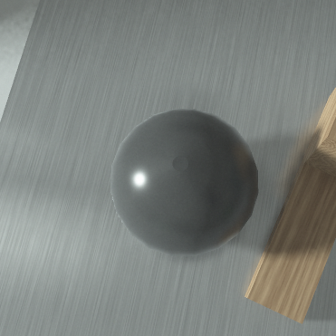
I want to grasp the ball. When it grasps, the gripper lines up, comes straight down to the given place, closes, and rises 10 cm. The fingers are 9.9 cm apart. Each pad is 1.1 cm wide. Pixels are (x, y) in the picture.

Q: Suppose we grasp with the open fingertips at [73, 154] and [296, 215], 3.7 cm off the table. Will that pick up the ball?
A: Yes.
